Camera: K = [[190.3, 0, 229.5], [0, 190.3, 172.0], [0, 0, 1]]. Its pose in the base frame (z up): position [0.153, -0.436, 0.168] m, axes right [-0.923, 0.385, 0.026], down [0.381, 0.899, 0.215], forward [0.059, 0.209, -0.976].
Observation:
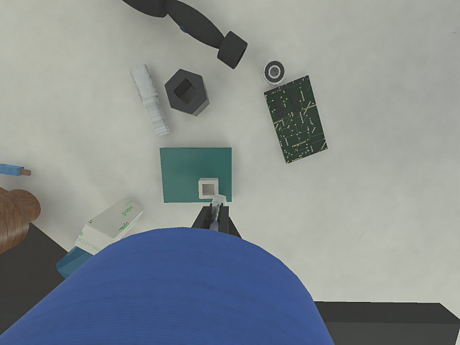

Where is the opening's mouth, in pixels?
[208, 189]
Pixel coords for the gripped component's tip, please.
[219, 199]
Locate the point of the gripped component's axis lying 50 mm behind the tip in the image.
[213, 228]
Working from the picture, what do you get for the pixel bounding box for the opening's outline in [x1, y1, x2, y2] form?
[202, 183, 214, 195]
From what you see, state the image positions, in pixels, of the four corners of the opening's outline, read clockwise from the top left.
[202, 184], [214, 183], [214, 195], [202, 195]
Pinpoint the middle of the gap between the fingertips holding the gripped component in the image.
[216, 213]
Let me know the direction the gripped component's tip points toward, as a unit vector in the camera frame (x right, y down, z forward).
[0.02, -0.19, 0.98]
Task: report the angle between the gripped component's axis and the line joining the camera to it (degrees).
20°
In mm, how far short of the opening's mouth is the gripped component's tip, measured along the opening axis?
Unclear at this size: about 0 to 4 mm. A closer look would settle it.
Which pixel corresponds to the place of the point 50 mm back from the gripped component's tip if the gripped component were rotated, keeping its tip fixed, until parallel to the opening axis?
[217, 230]
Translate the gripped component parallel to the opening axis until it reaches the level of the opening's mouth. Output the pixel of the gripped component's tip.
[219, 199]
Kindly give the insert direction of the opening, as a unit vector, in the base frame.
[0.00, 0.00, -1.00]
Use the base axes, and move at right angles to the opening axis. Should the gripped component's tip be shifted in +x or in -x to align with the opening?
+x
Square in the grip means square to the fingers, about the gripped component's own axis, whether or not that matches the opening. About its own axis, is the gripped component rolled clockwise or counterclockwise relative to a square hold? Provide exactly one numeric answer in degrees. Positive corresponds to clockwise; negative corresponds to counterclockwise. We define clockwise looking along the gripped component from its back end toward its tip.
16
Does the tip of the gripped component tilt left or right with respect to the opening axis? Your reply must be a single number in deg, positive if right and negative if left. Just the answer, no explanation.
3
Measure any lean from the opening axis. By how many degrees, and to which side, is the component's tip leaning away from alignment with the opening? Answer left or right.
3 degrees, right
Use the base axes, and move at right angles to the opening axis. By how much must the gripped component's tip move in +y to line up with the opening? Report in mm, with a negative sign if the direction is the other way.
-11
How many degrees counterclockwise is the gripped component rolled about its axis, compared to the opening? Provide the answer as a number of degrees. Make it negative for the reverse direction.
-16
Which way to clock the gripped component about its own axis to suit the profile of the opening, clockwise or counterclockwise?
Counterclockwise
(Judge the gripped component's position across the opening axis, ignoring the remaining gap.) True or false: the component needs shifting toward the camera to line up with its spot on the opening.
True
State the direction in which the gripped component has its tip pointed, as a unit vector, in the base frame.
[-0.03, 0.04, -1.00]
